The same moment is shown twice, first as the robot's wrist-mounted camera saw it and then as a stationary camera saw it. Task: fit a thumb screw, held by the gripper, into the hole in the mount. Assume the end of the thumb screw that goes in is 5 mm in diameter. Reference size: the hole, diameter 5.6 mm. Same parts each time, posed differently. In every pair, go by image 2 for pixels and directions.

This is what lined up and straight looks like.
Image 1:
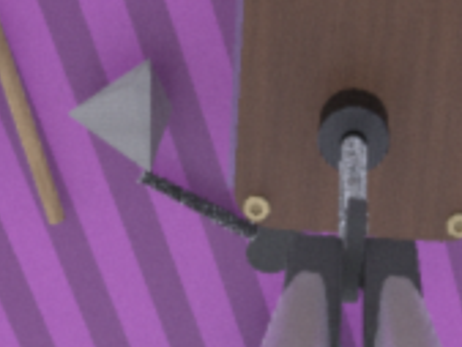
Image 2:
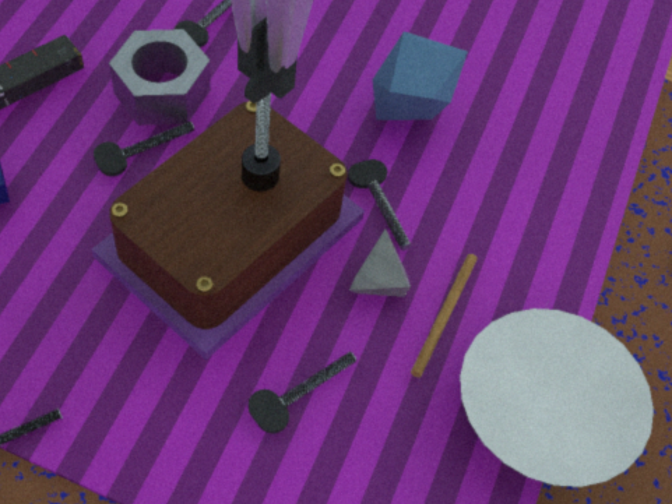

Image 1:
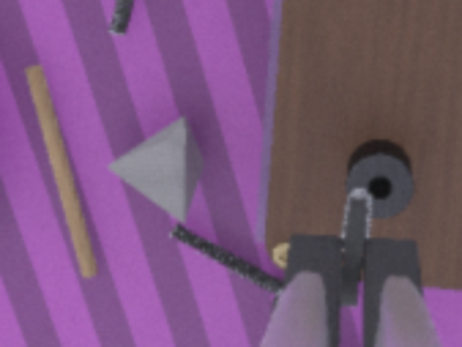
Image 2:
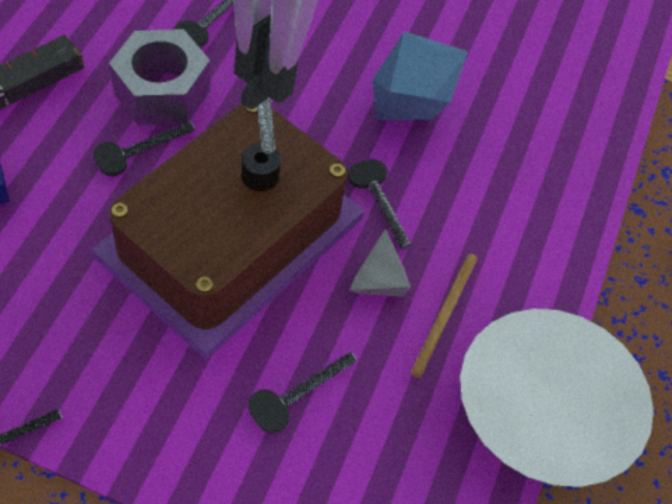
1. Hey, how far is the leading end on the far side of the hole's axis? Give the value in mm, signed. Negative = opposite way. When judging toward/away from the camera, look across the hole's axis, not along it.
-4
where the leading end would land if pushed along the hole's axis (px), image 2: (267, 166)
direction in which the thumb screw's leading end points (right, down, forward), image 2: [0.06, 0.40, 0.91]

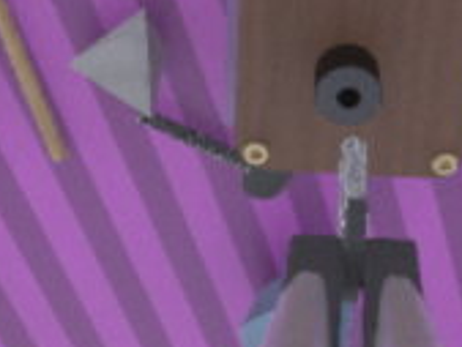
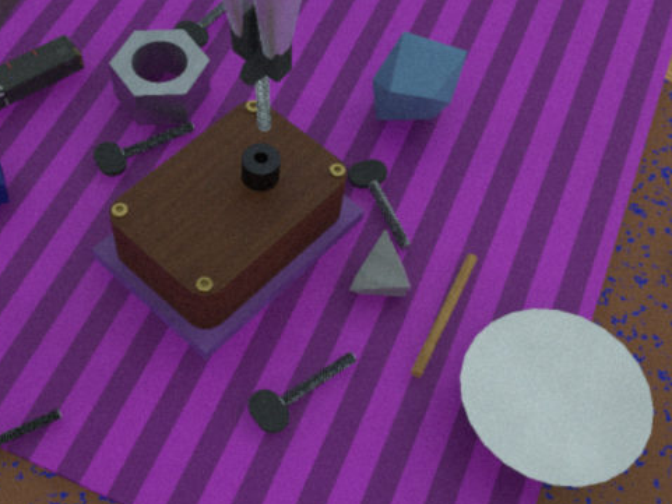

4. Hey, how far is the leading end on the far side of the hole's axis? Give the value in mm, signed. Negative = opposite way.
1
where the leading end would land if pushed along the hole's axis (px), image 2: (263, 155)
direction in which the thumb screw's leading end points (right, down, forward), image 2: [0.03, 0.39, 0.92]

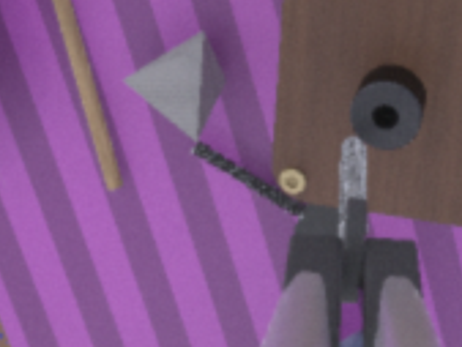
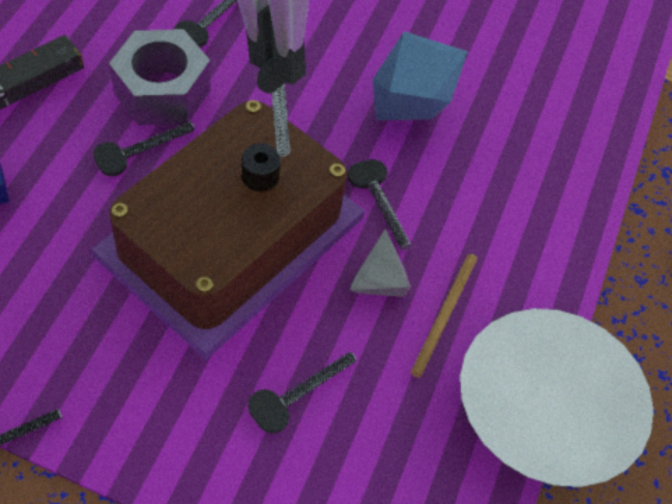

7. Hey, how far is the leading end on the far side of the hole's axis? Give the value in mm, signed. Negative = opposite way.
1
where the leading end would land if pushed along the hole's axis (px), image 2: (283, 156)
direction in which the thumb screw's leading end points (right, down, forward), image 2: [0.08, 0.61, 0.79]
